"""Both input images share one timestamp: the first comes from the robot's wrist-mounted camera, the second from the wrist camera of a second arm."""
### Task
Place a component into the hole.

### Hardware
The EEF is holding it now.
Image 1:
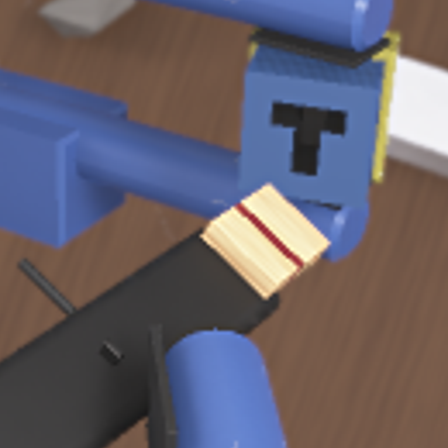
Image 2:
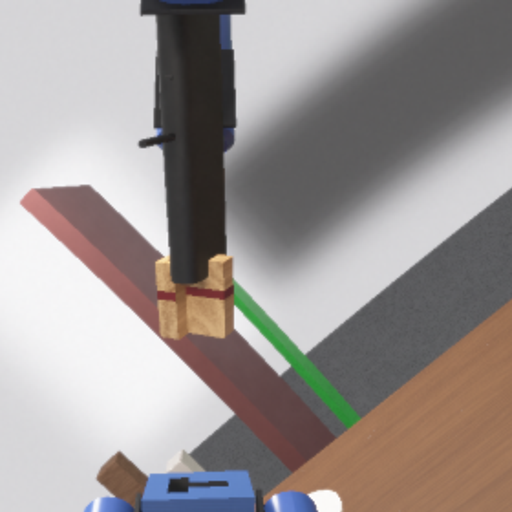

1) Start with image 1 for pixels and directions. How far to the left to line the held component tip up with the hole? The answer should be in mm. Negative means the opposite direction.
0.9

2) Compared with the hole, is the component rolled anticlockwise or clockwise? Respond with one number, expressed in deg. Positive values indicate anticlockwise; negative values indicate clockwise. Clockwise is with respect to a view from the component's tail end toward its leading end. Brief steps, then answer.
Across its leading end, its midline runs from (251, 211) to (309, 266)
Matched to the hole, that would run from (246, 227) to (315, 251)
So it's rolled about 28° clockwise
Answer: -28

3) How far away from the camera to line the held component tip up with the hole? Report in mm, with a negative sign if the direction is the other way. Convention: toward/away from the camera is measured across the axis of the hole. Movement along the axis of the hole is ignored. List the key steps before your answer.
Image 1: leading end at (280, 239), hole at (306, 140)
Image 2: leading end at (202, 330), hole at (198, 484)
Let g be the gap along the axis, d the offset away from image 1's camera, and s the offset to the right in image 1
s ≈ 0.9 mm
In image 1 it looks 13.7 mm out along the axis: 0.42 g + 0.91 d - 0.01 s = 13.7
In image 2 it looks 28.7 mm out along the axis: 0.97 g - 0.05 d + 0.25 s = 28.7
Solving: g = 29.4 mm, d = 1.5 mm
Answer: -1.5

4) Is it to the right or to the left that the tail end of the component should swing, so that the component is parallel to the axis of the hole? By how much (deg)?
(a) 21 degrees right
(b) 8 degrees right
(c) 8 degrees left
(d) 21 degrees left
a
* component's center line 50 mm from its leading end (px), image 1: (46, 410)
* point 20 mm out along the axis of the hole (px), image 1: (287, 196)
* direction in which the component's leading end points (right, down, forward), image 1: [0.63, -0.47, 0.62]
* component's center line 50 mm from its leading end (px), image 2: (190, 58)
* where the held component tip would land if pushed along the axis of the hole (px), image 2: (206, 483)
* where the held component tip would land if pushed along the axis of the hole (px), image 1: (309, 150)

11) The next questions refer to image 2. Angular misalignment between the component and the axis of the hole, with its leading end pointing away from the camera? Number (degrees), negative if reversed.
21

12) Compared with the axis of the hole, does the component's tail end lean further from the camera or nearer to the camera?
nearer
